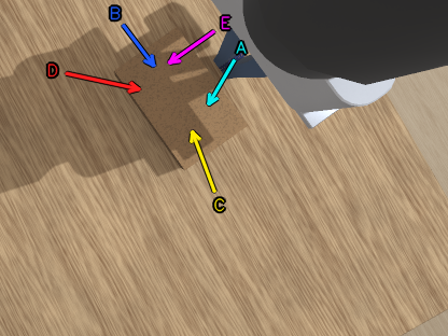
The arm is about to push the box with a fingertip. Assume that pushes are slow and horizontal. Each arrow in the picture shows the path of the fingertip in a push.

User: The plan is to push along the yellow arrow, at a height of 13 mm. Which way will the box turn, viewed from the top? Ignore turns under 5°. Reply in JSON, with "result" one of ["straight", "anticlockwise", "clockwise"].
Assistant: {"result": "straight"}

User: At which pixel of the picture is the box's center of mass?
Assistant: (178, 99)

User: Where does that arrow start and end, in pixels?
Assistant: From (214, 191) to (192, 132)
